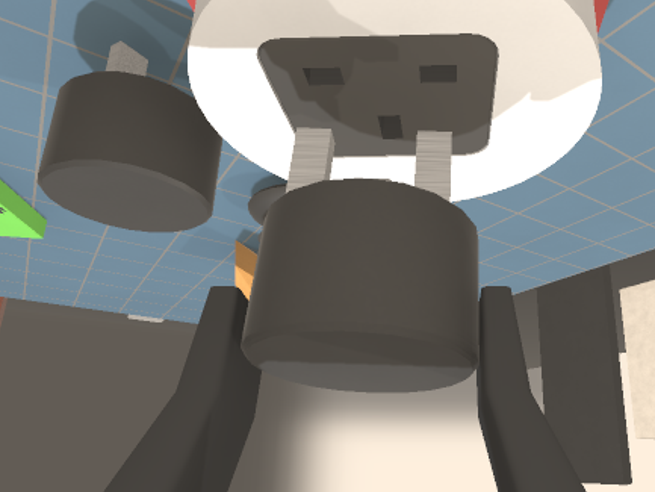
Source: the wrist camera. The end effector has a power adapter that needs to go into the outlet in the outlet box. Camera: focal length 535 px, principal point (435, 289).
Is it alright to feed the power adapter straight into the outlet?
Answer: Not yet. Tilt the power adapter's back end 3° right and 6° away from the camera, pivoting on its leading end. Move the power adapter 0.9 mm right and 0.7 mm towards the camera. Then slide it straight in.
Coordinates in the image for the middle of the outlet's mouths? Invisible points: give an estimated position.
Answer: (386, 106)
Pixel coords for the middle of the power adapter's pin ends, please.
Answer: (380, 166)
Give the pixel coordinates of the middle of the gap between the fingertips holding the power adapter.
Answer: (366, 309)
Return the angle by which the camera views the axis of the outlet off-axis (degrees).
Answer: 54
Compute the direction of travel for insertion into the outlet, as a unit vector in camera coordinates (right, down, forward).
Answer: [0.00, -0.95, 0.30]
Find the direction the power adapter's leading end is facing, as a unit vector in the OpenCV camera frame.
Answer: [0.03, -0.91, 0.41]
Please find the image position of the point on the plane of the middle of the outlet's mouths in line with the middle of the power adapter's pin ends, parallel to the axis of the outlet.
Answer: (382, 108)
